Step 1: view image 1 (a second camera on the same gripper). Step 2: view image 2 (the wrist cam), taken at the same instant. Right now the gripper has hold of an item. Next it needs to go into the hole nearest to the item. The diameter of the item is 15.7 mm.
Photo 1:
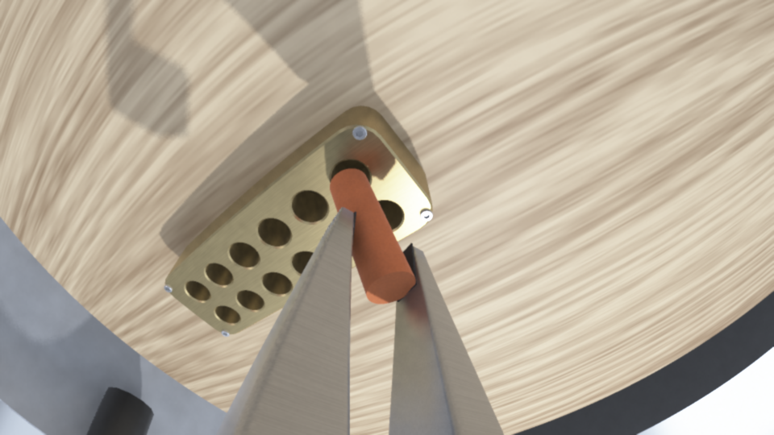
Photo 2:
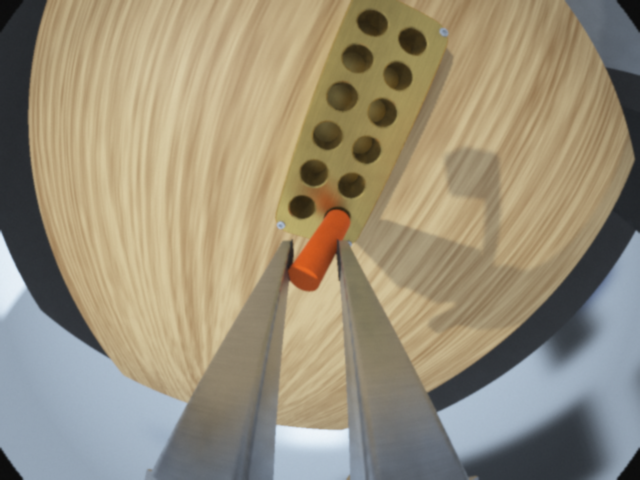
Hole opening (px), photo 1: (350, 178)
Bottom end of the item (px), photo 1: (348, 184)
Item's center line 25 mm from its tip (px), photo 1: (365, 226)
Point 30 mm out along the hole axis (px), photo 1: (343, 218)
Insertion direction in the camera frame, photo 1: [0.00, -0.56, 0.83]
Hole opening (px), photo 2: (337, 218)
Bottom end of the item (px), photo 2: (338, 221)
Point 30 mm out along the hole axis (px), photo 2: (341, 246)
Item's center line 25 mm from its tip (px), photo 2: (324, 244)
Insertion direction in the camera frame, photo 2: [0.00, -0.56, 0.83]
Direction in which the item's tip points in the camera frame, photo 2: [0.35, -0.56, 0.75]
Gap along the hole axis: 4.2 mm
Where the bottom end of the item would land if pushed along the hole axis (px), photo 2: (337, 217)
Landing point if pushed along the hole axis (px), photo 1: (349, 180)
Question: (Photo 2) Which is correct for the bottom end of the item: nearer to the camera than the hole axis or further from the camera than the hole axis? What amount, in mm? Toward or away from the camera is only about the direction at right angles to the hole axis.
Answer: 0.8 mm nearer
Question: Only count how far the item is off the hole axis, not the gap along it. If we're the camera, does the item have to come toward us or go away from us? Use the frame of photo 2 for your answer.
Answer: away from us
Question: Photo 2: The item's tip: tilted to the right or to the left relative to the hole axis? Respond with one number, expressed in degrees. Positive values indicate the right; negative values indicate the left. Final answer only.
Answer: +20.8
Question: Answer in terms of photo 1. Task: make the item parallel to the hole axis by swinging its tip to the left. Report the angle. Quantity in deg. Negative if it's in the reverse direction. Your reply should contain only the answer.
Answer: -19.9
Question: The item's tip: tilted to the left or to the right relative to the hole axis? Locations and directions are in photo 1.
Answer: Left
